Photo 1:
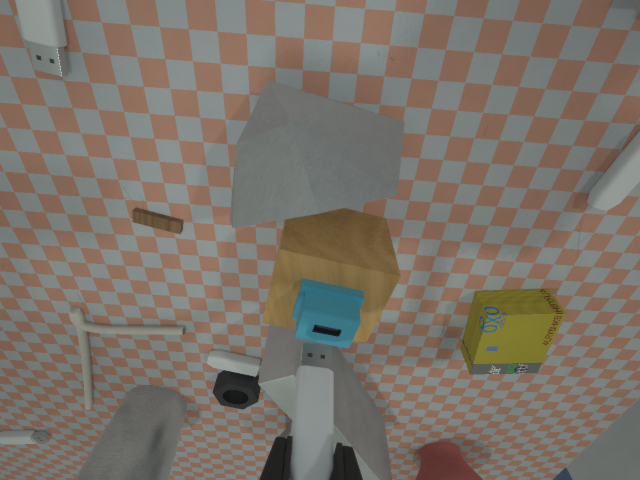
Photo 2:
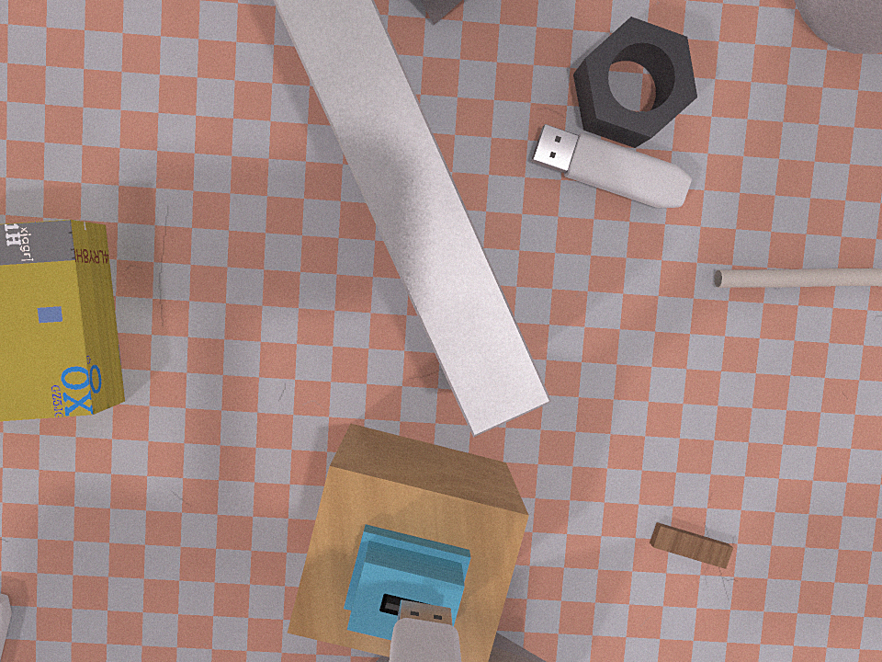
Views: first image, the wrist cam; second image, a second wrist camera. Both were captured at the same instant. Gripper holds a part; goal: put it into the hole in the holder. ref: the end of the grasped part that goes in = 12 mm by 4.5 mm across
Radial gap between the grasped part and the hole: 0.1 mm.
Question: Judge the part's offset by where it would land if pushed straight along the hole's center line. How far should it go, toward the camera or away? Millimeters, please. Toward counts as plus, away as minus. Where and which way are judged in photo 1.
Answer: +3 mm
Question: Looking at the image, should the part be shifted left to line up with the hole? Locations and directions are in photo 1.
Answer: No
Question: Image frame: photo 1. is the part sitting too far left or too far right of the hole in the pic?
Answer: too far left
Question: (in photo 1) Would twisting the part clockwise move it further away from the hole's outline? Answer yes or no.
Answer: No
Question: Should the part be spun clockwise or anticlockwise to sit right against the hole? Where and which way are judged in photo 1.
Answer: clockwise
